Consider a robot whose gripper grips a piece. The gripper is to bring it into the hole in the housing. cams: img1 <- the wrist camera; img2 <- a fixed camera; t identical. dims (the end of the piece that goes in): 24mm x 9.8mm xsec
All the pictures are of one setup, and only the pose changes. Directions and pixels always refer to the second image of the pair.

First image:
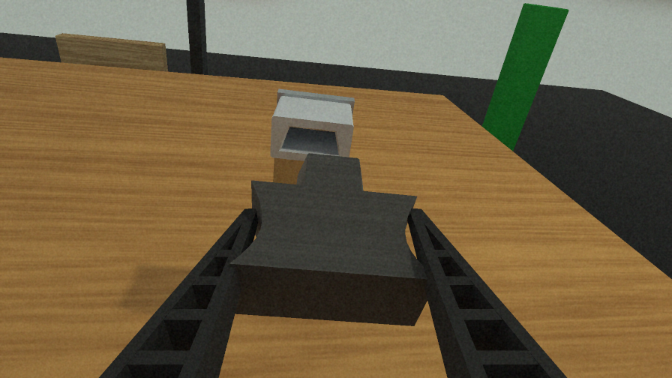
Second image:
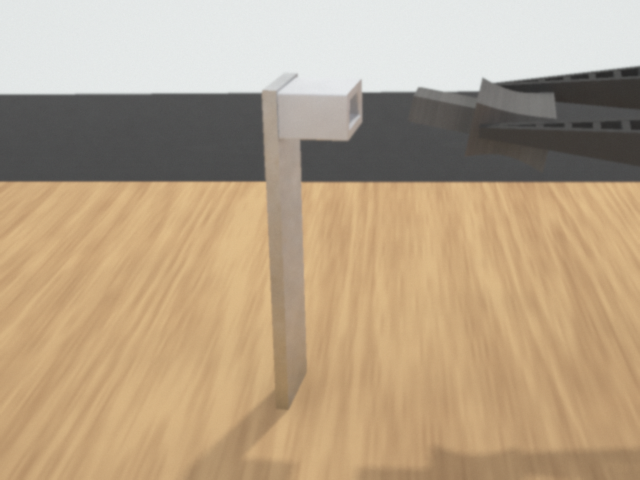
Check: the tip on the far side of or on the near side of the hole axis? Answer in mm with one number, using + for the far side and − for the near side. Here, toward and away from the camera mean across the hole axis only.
8.1
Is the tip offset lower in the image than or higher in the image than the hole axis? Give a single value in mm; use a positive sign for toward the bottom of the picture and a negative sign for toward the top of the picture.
-3.0
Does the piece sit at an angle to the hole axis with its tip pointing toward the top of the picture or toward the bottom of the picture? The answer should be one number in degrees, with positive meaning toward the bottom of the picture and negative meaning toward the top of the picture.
-10
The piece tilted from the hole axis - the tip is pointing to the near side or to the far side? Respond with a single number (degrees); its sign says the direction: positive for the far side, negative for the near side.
-3
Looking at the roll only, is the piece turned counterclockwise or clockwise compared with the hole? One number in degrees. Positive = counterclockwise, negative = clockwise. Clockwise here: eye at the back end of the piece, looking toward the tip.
0
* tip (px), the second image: (413,102)
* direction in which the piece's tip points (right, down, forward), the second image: [-0.97, -0.22, 0.12]

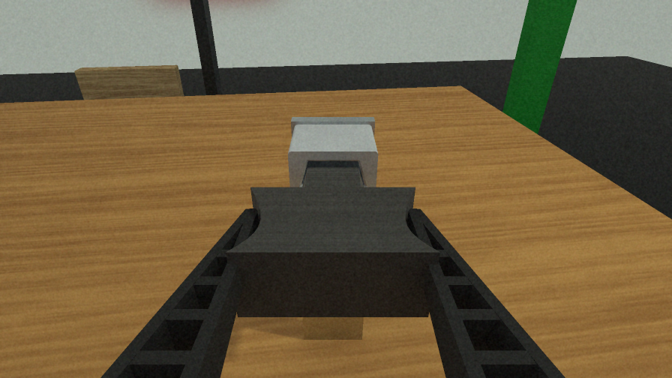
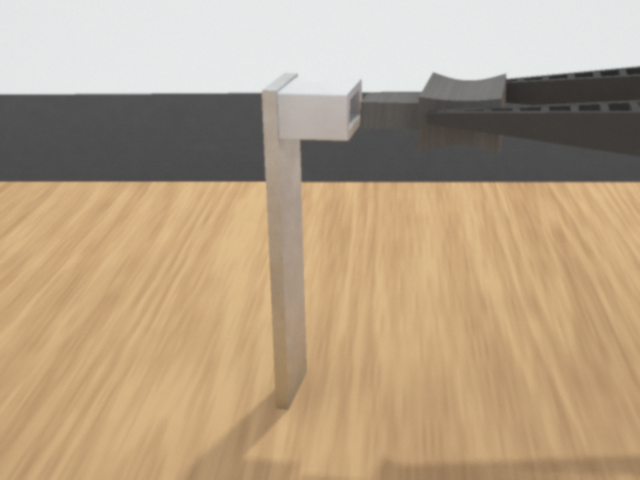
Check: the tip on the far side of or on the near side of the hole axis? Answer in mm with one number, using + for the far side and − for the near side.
0.0
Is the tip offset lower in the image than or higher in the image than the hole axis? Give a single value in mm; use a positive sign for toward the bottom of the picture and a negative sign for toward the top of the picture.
0.0
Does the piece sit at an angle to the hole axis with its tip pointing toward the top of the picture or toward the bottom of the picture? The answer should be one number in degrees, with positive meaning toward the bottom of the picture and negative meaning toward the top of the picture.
0
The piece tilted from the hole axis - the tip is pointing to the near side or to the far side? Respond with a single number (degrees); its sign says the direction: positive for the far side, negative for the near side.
0
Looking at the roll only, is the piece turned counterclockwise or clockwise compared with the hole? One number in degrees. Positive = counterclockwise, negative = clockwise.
0
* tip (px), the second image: (364,109)
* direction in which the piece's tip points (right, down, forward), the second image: [-0.98, -0.05, 0.21]

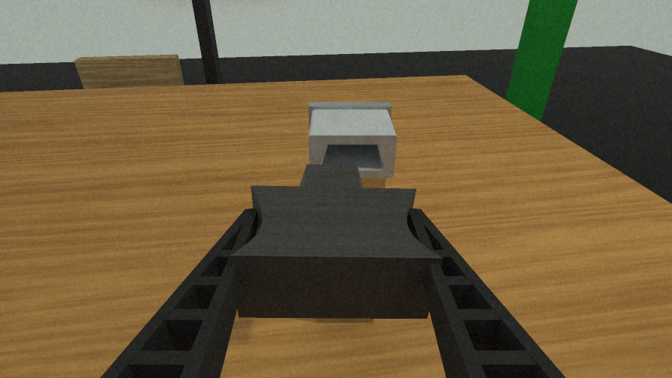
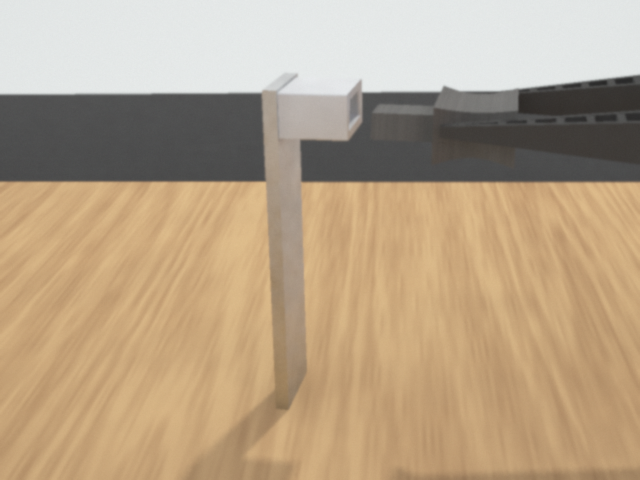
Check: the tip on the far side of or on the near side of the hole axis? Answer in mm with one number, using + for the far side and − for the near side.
-7.1
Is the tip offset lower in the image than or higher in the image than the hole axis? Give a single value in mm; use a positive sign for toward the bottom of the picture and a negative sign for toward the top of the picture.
4.5
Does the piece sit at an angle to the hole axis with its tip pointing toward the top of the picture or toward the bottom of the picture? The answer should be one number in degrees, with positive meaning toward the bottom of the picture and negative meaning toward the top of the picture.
-1
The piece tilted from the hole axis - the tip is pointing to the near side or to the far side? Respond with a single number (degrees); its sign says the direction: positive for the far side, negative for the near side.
-1
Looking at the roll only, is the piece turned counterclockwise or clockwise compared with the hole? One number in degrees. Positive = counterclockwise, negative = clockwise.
-2
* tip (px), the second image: (374,120)
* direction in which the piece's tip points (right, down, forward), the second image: [-0.98, -0.06, 0.18]

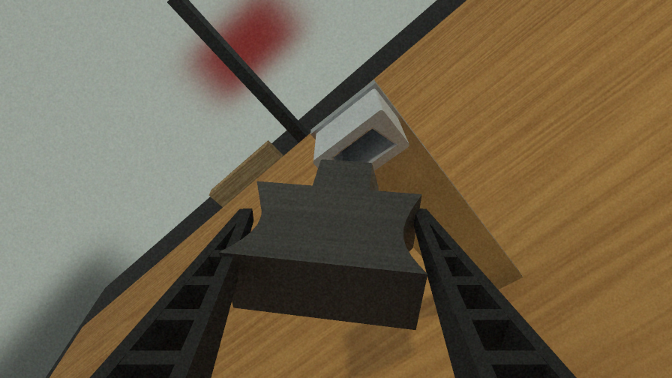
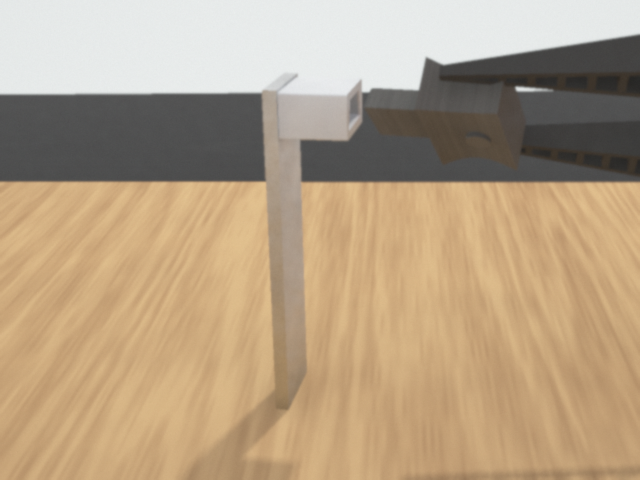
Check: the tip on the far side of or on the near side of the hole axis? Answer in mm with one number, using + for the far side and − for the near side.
-6.4
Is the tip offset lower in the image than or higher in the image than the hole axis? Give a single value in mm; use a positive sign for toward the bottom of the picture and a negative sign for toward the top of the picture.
0.3
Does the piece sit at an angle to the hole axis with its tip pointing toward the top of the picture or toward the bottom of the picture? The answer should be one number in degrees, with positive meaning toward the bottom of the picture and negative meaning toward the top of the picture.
-2
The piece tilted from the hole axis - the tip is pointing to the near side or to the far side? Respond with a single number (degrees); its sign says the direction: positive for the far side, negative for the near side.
10
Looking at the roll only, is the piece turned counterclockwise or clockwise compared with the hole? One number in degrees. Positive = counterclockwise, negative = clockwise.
-39
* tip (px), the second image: (374,110)
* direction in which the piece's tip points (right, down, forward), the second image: [-0.92, -0.10, 0.37]

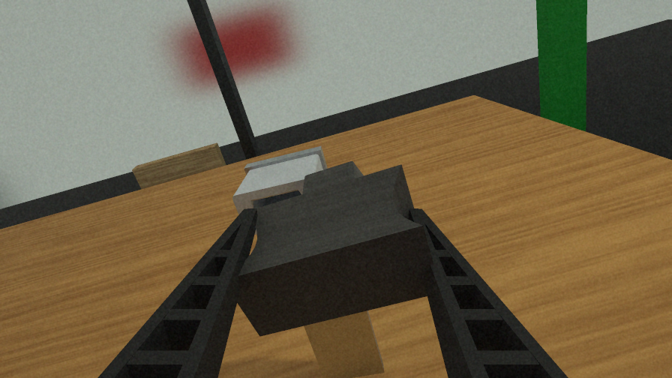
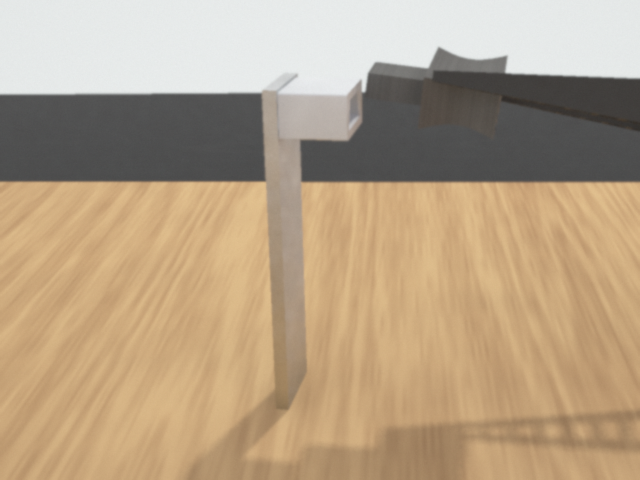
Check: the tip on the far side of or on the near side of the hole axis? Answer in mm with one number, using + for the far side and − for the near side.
21.6
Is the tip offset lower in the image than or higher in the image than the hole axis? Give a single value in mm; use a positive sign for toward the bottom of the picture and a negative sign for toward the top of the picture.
-12.4
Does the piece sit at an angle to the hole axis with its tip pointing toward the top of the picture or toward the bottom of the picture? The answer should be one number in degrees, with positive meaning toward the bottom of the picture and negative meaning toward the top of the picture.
-6
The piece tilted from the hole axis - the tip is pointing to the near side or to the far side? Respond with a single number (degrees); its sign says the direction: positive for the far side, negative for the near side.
-1
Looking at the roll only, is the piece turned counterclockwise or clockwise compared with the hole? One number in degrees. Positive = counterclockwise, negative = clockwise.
5
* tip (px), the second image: (370,78)
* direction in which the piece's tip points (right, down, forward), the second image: [-0.97, -0.16, 0.17]

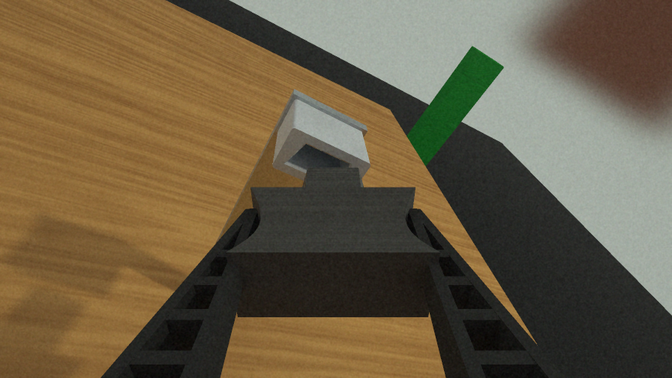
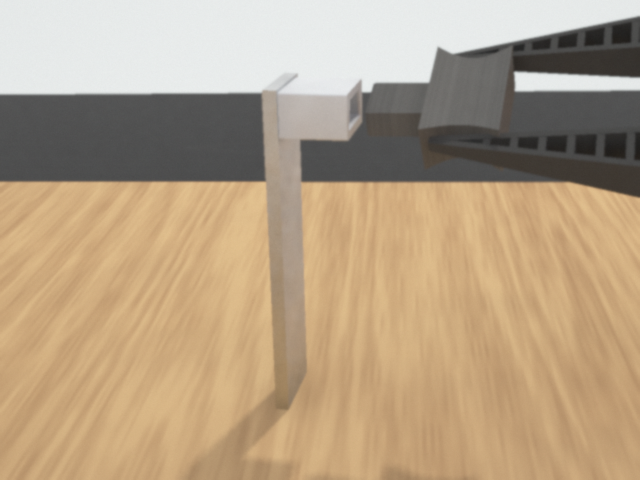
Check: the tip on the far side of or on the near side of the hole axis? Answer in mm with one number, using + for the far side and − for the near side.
4.4
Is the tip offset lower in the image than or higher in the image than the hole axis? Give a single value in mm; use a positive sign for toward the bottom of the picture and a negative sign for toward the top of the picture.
-0.9
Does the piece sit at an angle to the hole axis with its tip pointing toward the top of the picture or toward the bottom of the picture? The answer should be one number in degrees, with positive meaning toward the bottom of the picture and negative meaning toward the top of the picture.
1
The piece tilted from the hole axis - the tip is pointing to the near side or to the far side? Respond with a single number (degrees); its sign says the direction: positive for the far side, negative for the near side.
5
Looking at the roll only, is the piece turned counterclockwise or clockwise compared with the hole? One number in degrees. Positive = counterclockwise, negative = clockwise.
29
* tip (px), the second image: (371,106)
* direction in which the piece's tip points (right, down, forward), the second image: [-0.96, -0.04, 0.29]
